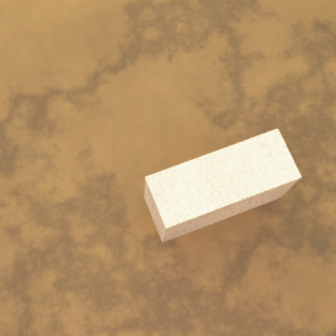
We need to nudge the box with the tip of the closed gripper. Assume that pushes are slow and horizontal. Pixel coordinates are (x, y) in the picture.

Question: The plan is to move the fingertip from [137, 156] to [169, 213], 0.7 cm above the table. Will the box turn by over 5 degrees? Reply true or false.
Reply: true
